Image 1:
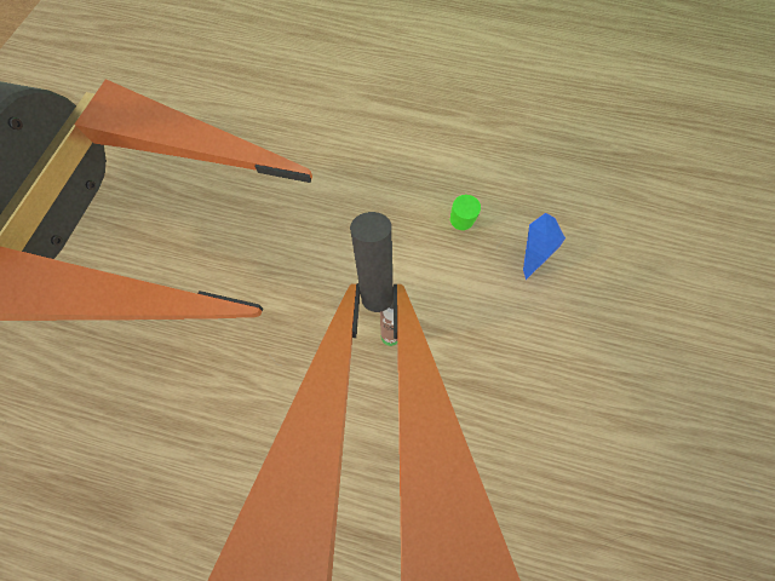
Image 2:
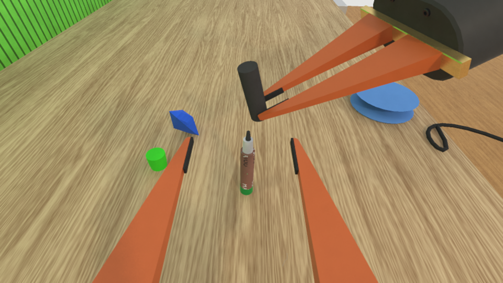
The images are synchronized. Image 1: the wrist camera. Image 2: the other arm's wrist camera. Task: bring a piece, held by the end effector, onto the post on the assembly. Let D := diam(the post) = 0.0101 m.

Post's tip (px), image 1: (393, 299)
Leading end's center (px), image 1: (377, 298)
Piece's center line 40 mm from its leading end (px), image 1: (371, 237)
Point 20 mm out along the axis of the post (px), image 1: (393, 285)
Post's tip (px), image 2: (248, 131)
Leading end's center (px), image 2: (259, 115)
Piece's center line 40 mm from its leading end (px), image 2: (249, 73)
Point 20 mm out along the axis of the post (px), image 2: (249, 113)
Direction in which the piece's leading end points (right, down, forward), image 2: [0.21, 0.65, 0.73]
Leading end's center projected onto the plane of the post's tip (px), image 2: (258, 136)
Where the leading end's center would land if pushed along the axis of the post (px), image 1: (378, 312)
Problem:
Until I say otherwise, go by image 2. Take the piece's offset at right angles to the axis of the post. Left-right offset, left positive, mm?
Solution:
-8.7 mm
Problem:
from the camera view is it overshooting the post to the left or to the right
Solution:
to the right
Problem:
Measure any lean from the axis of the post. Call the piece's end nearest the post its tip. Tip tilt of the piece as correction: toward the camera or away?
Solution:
As correction, the tip should be tilted 6° toward the camera.
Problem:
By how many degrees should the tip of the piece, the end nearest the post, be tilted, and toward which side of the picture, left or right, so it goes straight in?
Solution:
14° to the left
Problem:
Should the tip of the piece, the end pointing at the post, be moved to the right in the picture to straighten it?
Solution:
No
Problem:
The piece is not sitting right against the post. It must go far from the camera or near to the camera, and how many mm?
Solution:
Far from the camera, by 5.1 mm.
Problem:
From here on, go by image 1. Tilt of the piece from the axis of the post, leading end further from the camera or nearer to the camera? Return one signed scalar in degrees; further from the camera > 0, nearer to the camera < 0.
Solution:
-15
